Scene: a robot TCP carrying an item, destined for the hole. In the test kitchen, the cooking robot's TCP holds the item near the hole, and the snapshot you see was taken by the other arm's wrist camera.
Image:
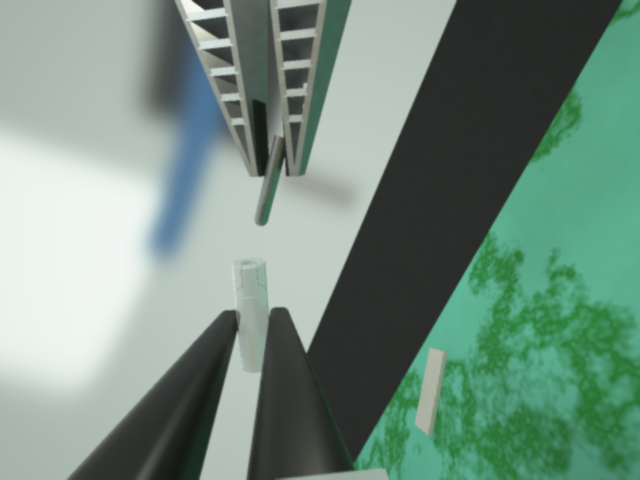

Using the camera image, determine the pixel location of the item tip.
[259, 225]
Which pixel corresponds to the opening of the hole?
[248, 262]
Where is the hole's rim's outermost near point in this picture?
[248, 264]
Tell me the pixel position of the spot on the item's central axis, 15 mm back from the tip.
[271, 179]
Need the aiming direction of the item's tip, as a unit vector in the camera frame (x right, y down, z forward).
[-0.30, 0.90, 0.32]
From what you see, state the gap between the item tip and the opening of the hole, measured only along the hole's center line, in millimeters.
9.5
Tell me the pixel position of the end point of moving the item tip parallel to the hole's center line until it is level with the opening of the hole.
[261, 254]
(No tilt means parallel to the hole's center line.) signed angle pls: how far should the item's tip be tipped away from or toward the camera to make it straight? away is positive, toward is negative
-9°
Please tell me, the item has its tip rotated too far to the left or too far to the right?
Too far to the left.
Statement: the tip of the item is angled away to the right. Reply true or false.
false
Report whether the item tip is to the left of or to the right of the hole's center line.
right
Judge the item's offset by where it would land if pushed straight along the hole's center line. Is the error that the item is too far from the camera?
Yes
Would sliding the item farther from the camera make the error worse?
Yes
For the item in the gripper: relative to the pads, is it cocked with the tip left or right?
left
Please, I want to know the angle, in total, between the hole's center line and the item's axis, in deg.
19
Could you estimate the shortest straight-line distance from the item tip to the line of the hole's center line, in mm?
8.0
